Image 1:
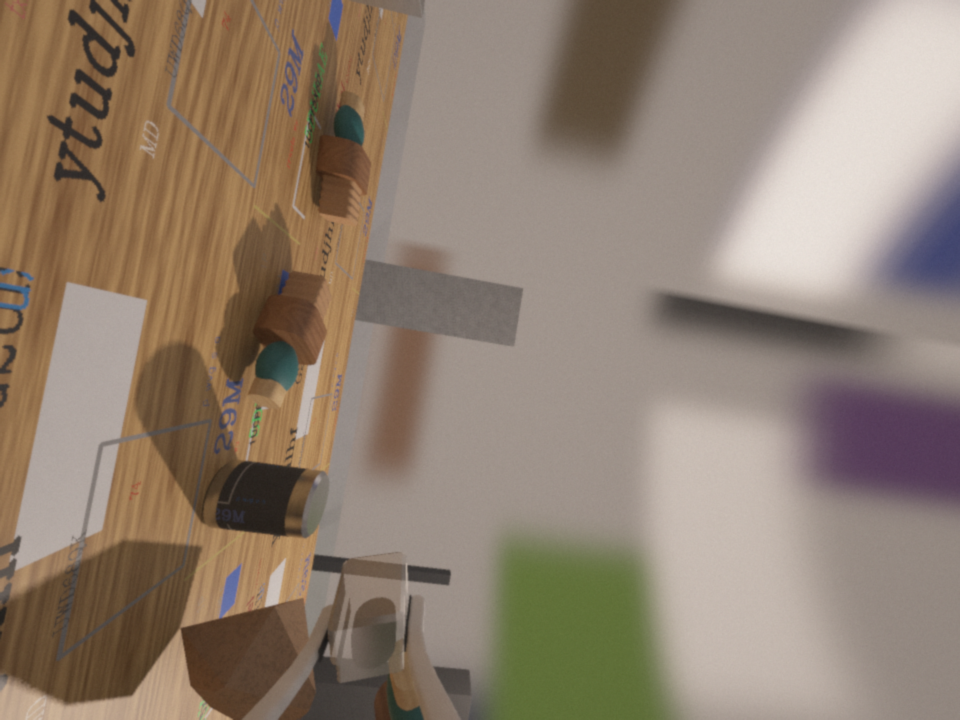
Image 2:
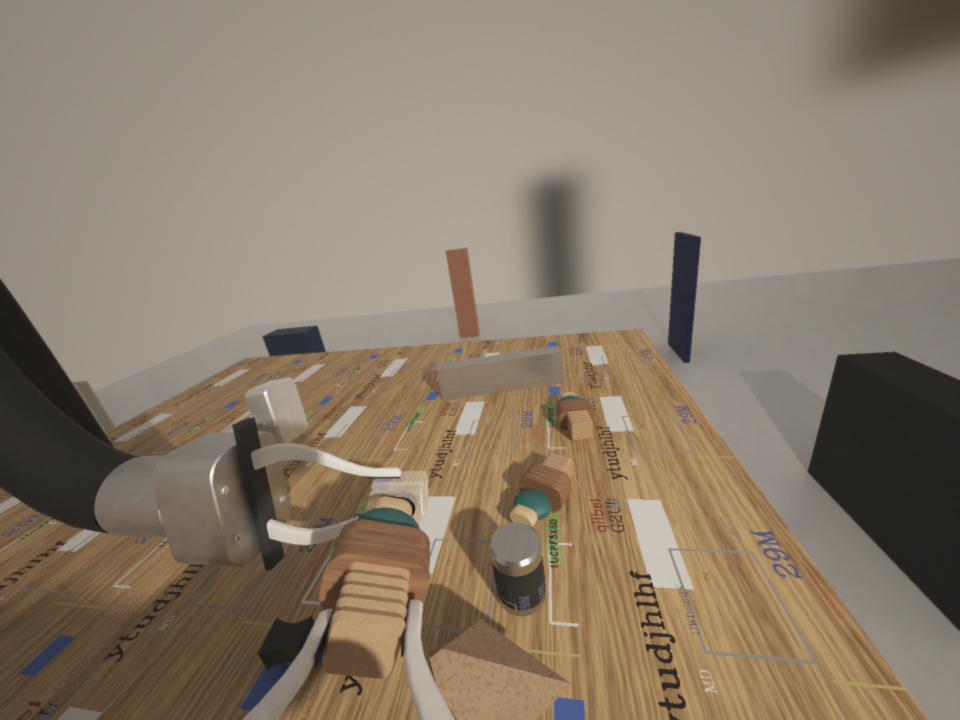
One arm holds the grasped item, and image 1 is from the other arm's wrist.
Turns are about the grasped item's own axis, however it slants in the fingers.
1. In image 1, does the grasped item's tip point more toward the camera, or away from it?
toward
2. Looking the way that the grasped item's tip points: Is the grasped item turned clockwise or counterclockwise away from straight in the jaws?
clockwise
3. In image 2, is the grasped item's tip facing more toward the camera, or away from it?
away
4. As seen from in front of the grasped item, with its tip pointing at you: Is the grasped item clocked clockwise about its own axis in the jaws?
no
